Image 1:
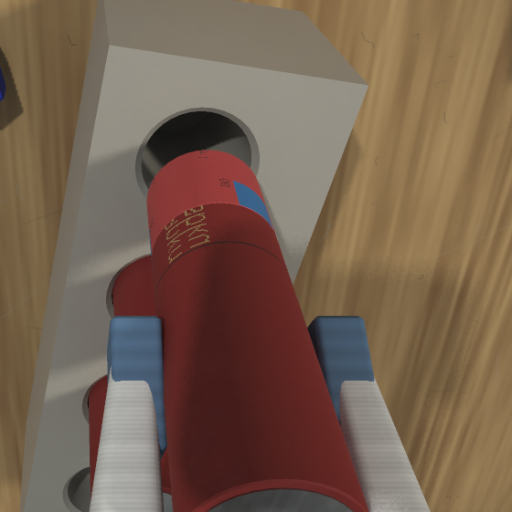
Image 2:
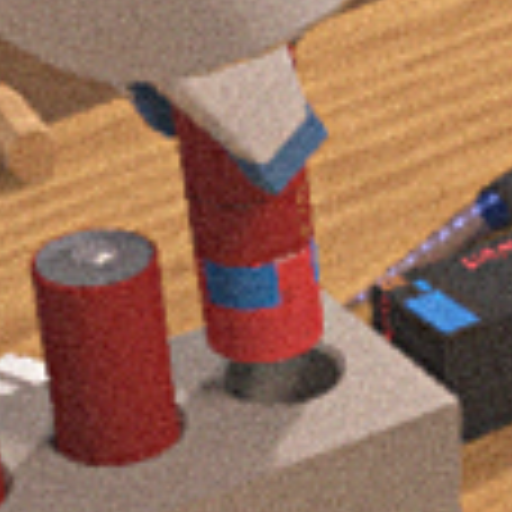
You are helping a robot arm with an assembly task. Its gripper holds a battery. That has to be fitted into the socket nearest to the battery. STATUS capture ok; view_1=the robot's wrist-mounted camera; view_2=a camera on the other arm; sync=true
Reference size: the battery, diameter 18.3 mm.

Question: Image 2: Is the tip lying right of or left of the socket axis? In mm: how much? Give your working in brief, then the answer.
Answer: Tip at (265, 333), socket at (280, 369)
Gap along the axis ≈ 7.5 mm
Pushed straight in, it lands at (268, 375)
Its miss has a component of 11.9 px left
Scale that way ≈ 6.42 px/mm
Offset = 11.9 / 6.42 = 1.9 mm
=> Left, 1.9 mm
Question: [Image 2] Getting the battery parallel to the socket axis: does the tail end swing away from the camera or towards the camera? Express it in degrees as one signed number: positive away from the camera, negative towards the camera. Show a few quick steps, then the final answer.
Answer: Tip at (265, 333)
20 mm back along its center line: (250, 217)
If it were straight, that would be at (255, 217)
The difference has a component of 0.9 px away from the camera
At about 3.16 px/mm, that's 0.9 / 3.16 = 0.3 mm
Its tail end leans asin(0.3 / 20) = 1° that way, so its tip points towards the camera
=> -1
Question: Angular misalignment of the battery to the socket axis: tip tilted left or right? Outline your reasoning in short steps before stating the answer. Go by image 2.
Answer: Tip at (265, 333)
20 mm back along its center line: (250, 217)
If it were straight, that would be at (255, 217)
The difference has a component of 5.2 px left
At about 6.76 px/mm, that's 5.2 / 6.76 = 0.8 mm
Its tail end leans asin(0.8 / 20) = 2° that way, so its tip points right
=> Right
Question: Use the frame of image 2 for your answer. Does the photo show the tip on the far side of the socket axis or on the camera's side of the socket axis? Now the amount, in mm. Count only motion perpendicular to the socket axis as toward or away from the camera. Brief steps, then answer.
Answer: Image 2: tip at (265, 333), socket at (280, 369)
Image 1: tip at (202, 199), socket at (197, 165)
Let g be the gap along the axis, d the offset away from image 2's camera, and s the offset to the right in image 2
s ≈ -1.9 mm
In image 2 it looks 5.6 mm out along the axis: 0.85 g + 0.53 d = 5.6
In image 1 it looks 5.5 mm out along the axis: 0.46 g - 0.73 d - 0.5 s = 5.5
Solving: g = 7.5 mm, d = -1.5 mm
=> Camera's side, 1.5 mm
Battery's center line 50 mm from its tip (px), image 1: (249, 427)
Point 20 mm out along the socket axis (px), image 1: (215, 225)
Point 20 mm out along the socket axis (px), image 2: (271, 256)
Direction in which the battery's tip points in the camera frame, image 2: [0.04, 0.83, 0.55]
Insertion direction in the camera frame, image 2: [0.00, 0.83, 0.56]
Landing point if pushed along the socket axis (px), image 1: (196, 178)
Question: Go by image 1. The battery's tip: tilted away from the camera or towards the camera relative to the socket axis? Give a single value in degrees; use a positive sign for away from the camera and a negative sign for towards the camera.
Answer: -1
